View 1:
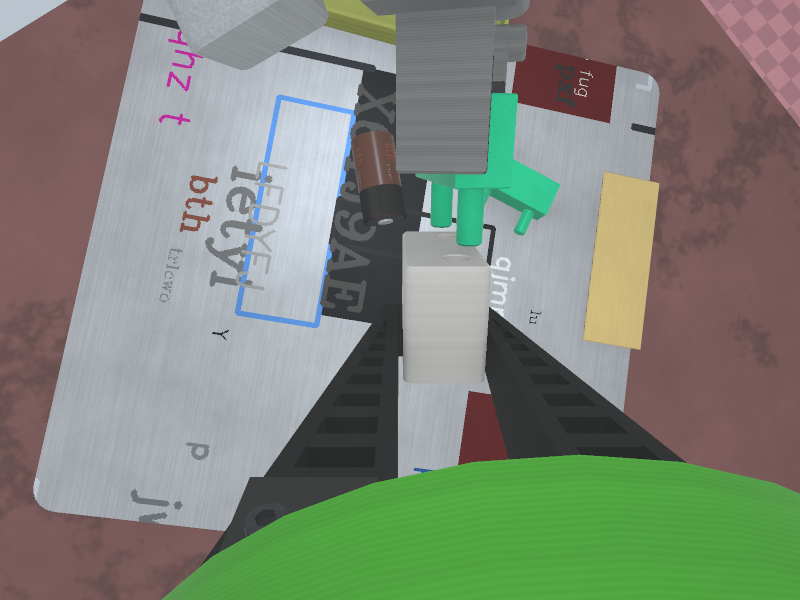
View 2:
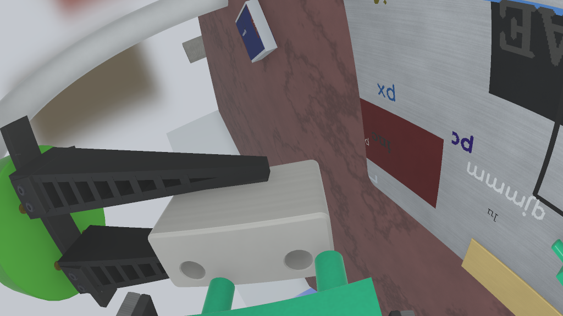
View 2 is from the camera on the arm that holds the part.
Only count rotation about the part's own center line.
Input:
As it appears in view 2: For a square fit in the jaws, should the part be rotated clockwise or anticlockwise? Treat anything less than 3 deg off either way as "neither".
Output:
Clockwise
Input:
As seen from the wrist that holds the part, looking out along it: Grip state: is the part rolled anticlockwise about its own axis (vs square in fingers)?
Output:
Yes
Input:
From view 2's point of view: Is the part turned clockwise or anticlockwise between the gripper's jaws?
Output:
Anticlockwise
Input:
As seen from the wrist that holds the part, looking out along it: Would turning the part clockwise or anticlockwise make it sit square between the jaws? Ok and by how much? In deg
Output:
25 deg clockwise
